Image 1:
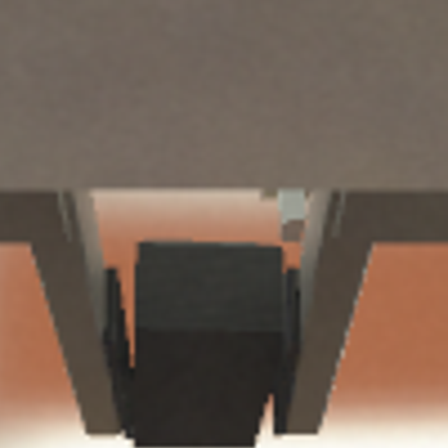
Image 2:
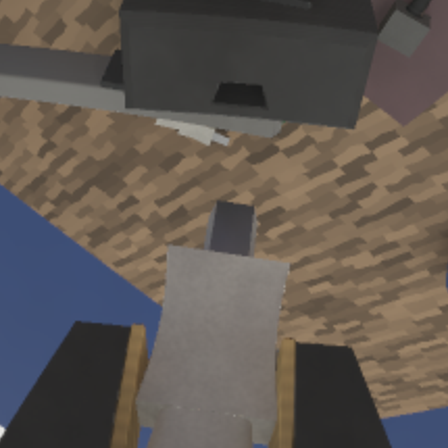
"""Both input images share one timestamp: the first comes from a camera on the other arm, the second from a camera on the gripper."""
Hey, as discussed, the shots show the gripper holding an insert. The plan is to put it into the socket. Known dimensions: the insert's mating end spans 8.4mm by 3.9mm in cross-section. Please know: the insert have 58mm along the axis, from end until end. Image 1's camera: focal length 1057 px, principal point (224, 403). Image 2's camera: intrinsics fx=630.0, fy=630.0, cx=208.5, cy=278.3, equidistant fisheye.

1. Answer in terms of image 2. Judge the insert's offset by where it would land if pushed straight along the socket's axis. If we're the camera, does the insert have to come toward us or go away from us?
toward us

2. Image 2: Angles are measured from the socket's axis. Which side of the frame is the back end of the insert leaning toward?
Left
